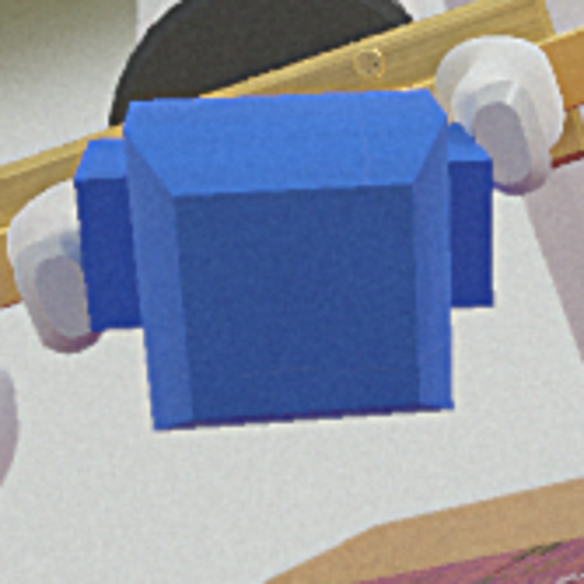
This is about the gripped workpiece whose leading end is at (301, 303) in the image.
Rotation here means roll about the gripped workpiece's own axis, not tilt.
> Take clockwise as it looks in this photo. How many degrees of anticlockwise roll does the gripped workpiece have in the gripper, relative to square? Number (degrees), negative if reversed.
-17
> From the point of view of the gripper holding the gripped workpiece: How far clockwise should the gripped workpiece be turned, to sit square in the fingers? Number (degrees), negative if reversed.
17
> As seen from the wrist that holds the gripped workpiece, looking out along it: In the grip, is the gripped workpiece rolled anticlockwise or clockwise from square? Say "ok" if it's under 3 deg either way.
Anticlockwise
